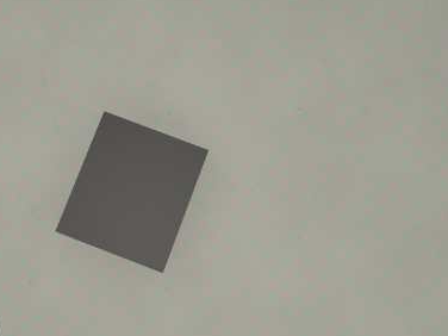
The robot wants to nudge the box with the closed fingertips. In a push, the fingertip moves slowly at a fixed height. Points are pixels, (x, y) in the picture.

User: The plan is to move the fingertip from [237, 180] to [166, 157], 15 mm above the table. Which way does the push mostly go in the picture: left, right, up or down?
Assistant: left

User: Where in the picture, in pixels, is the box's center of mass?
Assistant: [133, 192]

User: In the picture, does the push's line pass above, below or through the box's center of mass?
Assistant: Above it

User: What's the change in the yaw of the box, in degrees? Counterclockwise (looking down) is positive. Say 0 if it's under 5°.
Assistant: 26
